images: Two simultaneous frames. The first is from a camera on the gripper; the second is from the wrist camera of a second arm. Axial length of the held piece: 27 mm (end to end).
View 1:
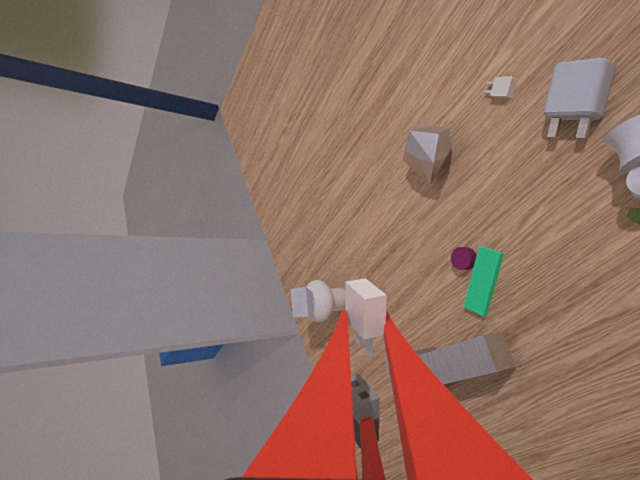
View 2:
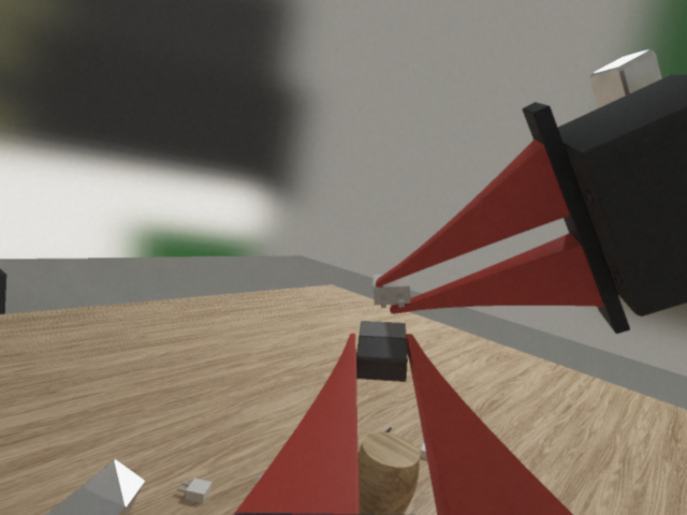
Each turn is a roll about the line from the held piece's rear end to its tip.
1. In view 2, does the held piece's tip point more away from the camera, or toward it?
Toward

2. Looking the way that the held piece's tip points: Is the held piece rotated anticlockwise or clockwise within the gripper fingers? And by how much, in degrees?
Anticlockwise, 22°

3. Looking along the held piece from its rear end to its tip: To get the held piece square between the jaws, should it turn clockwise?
Yes

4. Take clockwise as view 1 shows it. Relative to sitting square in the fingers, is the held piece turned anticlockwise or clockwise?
Anticlockwise

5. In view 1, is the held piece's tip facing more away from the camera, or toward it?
Away
